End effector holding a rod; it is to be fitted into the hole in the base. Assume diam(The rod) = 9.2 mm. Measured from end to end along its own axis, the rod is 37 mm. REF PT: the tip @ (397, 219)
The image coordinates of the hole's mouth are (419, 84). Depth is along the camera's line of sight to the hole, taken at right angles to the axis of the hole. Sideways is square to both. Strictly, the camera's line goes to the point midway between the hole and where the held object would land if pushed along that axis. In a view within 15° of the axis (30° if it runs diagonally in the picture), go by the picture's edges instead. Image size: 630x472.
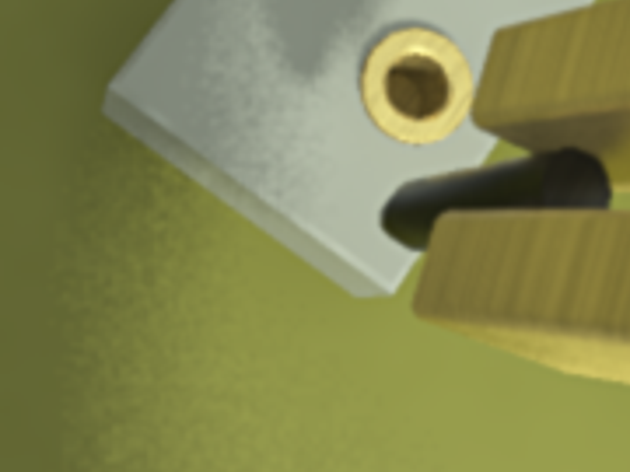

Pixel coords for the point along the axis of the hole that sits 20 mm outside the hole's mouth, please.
(460, 58)
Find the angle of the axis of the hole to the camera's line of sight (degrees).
19
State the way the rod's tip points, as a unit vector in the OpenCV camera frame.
[-0.52, 0.08, 0.85]
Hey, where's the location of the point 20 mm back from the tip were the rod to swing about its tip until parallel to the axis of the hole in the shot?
(443, 205)
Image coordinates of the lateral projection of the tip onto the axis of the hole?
(469, 51)
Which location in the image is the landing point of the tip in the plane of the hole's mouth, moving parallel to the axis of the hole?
(354, 232)
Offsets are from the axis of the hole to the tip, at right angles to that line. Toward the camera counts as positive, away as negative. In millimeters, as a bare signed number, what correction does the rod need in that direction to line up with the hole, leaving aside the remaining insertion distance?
-19.1
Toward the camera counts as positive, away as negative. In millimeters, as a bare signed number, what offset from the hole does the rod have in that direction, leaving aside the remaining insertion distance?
19.1
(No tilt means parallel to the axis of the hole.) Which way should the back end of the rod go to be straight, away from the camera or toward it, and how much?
Toward the camera, 14 degrees.
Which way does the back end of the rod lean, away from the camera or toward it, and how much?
Away from the camera, 14 degrees.
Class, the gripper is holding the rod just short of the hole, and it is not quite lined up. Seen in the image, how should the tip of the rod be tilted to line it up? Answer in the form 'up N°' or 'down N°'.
down 6°
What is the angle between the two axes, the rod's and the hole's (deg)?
15
